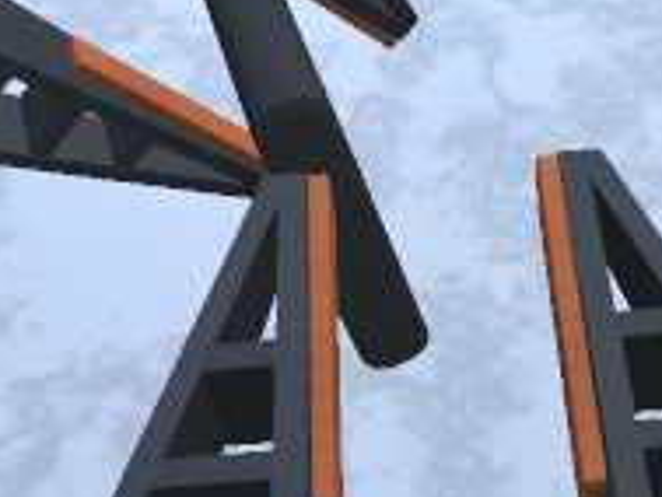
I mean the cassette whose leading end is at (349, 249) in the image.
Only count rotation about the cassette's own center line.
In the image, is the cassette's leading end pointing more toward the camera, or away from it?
Toward
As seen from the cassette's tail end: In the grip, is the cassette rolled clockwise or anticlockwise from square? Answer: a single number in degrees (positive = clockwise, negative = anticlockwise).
-30
